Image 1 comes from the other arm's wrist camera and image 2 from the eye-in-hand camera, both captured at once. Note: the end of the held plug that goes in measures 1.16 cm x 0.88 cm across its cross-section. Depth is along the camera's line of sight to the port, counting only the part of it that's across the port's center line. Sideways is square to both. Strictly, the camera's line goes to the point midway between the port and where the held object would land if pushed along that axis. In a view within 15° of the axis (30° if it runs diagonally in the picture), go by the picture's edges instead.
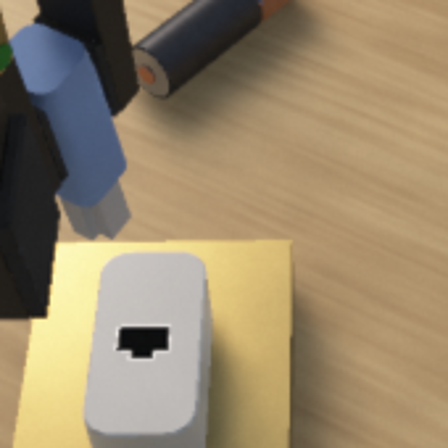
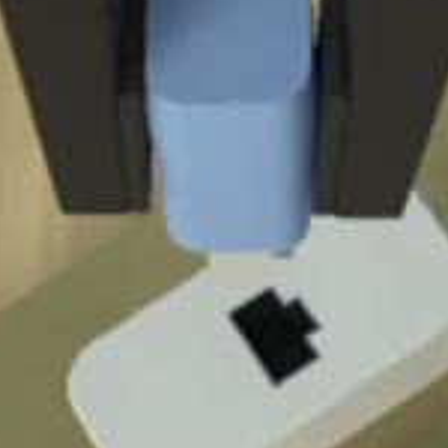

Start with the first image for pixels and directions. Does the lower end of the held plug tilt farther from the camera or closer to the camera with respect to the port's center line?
farther
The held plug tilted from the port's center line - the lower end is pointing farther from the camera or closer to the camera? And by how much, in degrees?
farther, 6°
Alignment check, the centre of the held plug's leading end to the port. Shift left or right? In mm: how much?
right, 3.8 mm
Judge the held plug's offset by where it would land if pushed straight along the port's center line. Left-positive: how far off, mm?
3.8 mm
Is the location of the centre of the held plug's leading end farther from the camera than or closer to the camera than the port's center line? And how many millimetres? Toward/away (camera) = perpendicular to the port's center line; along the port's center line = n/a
closer, 0.7 mm
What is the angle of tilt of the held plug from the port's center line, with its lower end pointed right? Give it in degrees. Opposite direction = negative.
5
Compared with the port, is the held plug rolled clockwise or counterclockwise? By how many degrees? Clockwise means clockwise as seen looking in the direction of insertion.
clockwise, 32°
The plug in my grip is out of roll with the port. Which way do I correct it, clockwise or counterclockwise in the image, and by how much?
Counterclockwise, by 32°.
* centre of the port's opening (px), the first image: (143, 338)
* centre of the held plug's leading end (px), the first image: (99, 217)
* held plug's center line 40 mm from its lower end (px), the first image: (49, 88)
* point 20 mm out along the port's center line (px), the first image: (132, 282)
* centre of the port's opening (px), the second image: (273, 335)
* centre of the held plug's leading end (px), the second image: (243, 237)
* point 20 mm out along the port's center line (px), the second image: (247, 287)
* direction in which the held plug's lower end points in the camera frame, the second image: [0.03, 0.36, 0.93]
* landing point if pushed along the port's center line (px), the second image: (297, 350)
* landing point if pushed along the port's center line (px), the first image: (127, 344)
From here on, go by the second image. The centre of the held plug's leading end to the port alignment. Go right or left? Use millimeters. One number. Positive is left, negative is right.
2.0
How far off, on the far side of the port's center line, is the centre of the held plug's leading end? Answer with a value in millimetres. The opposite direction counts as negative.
-3.3
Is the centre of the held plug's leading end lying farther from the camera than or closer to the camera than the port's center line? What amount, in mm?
closer, 3.3 mm
